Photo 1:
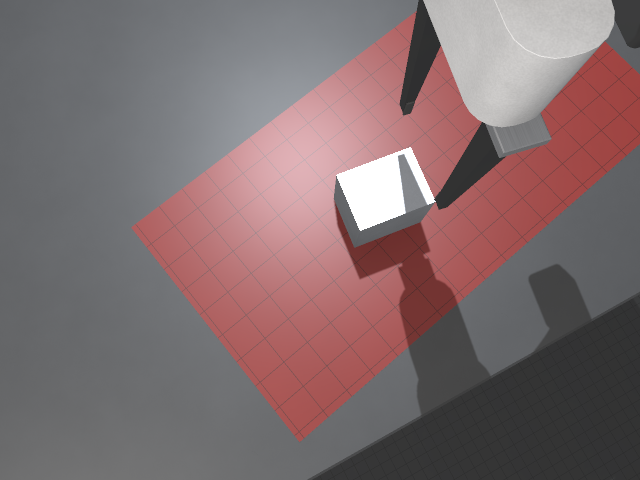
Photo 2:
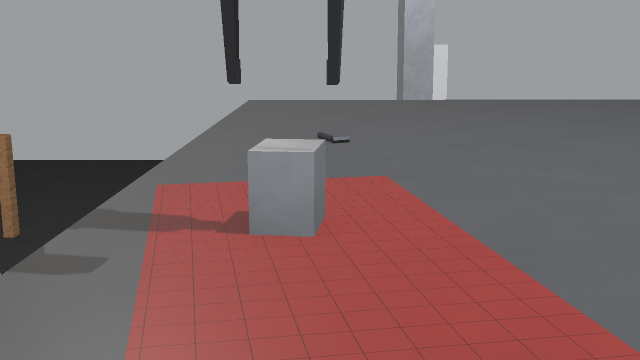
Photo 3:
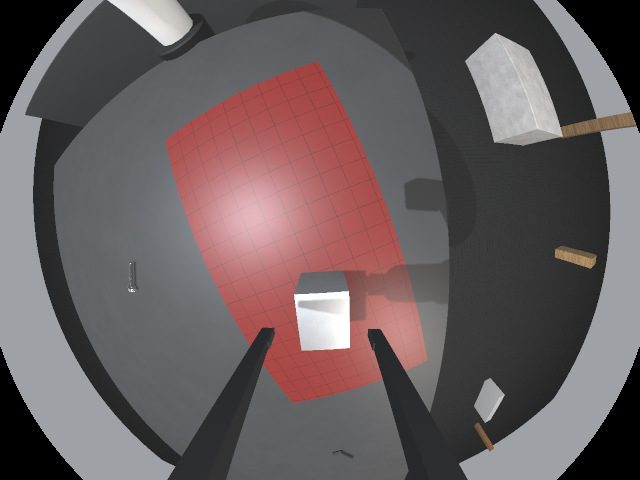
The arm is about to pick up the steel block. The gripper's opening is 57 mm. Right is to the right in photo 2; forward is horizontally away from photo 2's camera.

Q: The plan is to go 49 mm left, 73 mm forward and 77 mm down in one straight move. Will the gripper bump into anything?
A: Yes
